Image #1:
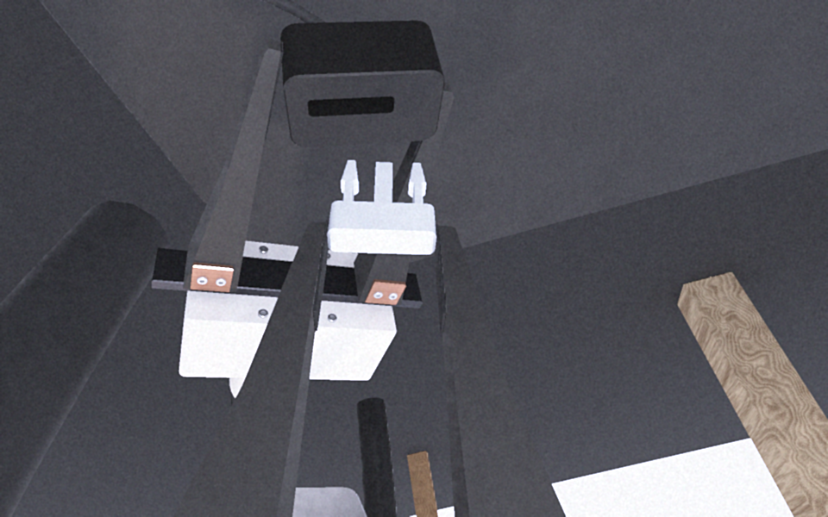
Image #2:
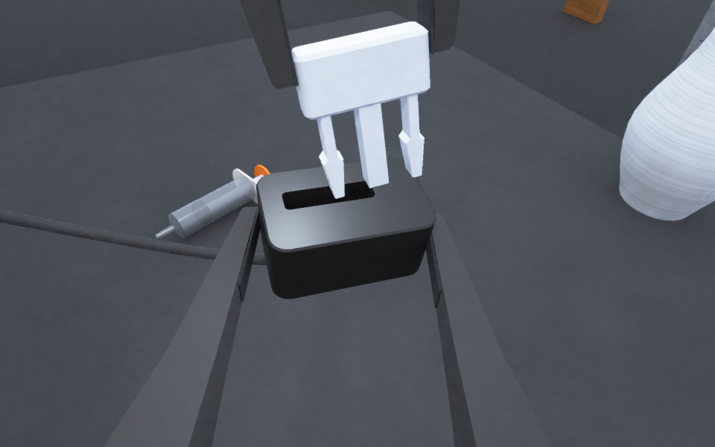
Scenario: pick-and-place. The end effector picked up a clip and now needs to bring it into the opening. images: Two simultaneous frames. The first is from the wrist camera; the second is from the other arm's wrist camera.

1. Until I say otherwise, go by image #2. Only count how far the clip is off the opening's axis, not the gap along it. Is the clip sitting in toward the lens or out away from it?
in

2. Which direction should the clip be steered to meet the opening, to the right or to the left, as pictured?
It should be steered to the left.

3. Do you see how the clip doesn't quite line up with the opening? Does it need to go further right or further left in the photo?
It needs to go further left.

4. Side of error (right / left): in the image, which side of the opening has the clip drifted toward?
Right

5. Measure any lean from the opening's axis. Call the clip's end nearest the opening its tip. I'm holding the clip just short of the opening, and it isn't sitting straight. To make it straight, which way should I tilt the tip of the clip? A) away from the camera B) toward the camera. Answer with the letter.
A

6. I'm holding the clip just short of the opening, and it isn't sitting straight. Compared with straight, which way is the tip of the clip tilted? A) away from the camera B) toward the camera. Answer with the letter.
B

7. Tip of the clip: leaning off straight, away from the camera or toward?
Toward

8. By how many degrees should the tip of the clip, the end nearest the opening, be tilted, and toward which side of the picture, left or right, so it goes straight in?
14° to the left
